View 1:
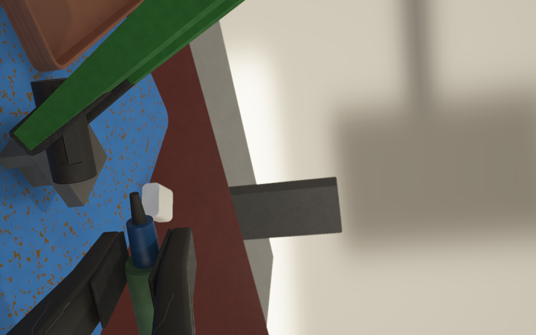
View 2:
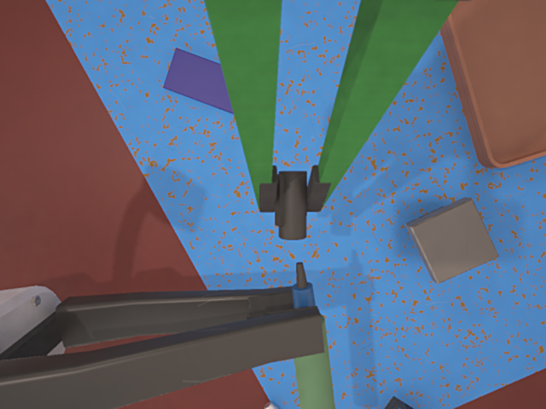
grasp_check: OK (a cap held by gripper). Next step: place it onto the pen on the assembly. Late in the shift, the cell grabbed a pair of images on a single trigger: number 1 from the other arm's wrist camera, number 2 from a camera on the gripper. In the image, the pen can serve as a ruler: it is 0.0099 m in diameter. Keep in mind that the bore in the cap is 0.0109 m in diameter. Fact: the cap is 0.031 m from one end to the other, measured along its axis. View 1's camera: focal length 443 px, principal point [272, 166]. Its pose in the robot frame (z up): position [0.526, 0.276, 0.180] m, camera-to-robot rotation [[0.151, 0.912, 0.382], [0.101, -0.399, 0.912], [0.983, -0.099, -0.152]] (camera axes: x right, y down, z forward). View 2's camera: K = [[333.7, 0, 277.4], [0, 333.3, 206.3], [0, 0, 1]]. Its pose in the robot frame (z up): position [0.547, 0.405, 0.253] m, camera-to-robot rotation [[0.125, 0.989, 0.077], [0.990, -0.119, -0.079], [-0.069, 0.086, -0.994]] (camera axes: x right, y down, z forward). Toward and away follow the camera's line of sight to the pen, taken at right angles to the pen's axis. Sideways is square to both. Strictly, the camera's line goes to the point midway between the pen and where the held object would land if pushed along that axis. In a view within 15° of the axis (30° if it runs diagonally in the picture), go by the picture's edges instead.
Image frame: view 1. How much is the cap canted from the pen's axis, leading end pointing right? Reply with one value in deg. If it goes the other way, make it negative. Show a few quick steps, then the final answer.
Leading end at [75, 177]
30 mm back along its center line: [55, 83]
If it were straight, that would be at [51, 85]
The difference has a component of 3.6 px right
At about 3.67 px/mm, that's 3.6 / 3.67 = 1.0 mm
Its back end leans asin(1.0 / 30) = 2° that way, so its leading end points left
Answer: -2

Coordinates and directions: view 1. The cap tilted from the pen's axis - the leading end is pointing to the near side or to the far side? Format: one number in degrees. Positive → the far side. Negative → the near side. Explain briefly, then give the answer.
Leading end at [75, 177]
30 mm back along its center line: [55, 83]
If it were straight, that would be at [51, 85]
The difference has a component of 2.3 px to the far side
At about 0.61 px/mm, that's 2.3 / 0.61 = 3.8 mm
Its back end leans asin(3.8 / 30) = 7° that way, so its leading end points to the near side
Answer: -7
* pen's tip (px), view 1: [134, 193]
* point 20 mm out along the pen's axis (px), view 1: [122, 136]
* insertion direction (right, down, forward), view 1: [0.06, 0.92, 0.39]
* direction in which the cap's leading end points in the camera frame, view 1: [0.08, 0.96, 0.27]
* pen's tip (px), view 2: [299, 263]
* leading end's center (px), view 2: [292, 237]
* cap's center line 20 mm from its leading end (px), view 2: [292, 195]
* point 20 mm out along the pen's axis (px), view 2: [293, 217]
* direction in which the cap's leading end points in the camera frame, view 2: [0.00, 0.99, 0.14]
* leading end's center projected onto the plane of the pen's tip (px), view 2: [294, 251]
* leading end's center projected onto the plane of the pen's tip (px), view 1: [80, 197]

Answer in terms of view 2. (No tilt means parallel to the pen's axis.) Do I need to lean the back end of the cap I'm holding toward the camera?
Yes.

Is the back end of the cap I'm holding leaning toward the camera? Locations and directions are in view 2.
No.
